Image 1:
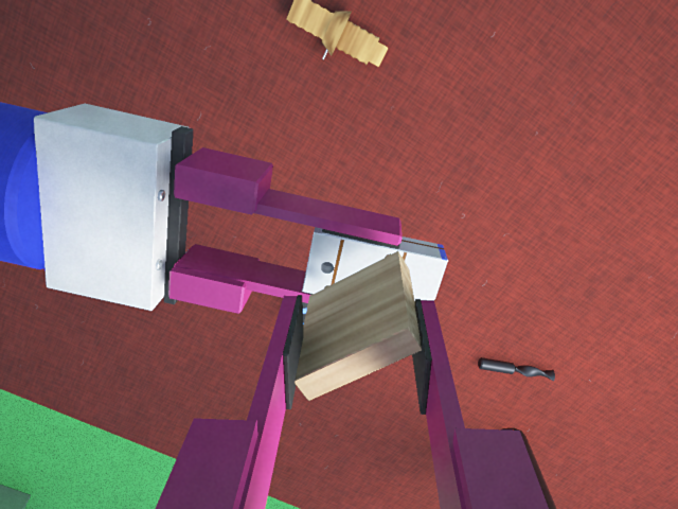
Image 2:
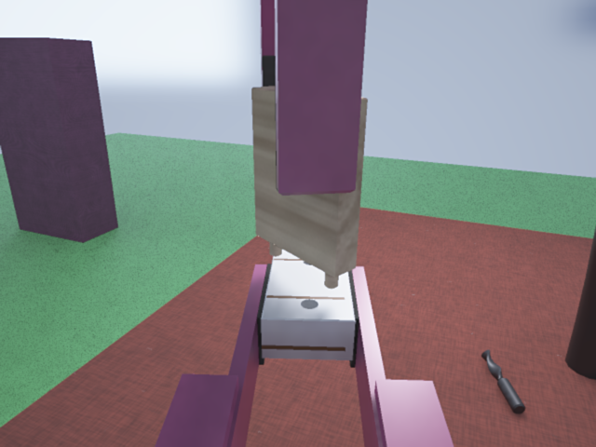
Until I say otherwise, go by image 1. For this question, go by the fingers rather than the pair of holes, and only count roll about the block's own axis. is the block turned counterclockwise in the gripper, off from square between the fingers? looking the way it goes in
yes
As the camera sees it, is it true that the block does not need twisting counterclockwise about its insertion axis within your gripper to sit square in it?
Yes
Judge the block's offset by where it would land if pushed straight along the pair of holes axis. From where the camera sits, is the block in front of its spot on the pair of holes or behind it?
in front
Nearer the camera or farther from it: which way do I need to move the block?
Farther from it.
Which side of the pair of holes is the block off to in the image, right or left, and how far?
Left, 1 mm
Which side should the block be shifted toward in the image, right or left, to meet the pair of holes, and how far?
Right, 1 mm
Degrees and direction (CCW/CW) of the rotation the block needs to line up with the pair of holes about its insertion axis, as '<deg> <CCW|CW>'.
43 CW
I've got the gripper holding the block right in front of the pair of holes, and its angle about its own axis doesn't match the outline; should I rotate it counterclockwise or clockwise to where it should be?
Rotate it 43° clockwise.
